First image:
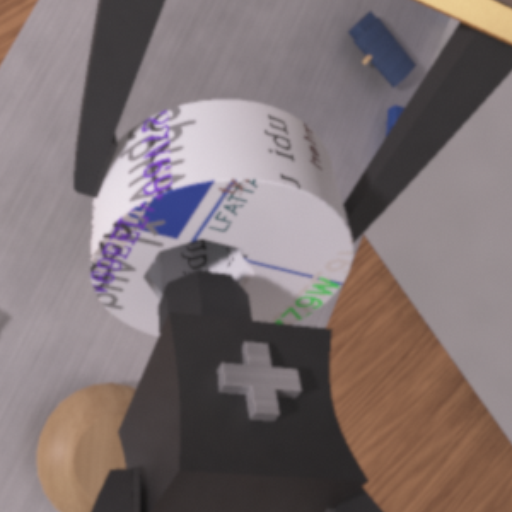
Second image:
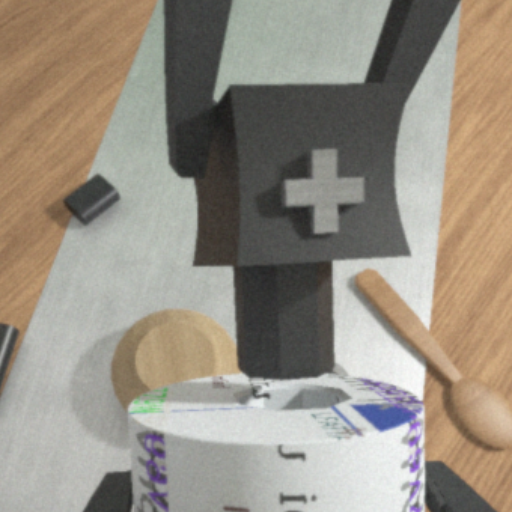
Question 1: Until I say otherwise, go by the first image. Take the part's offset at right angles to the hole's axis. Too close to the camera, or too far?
Too far.
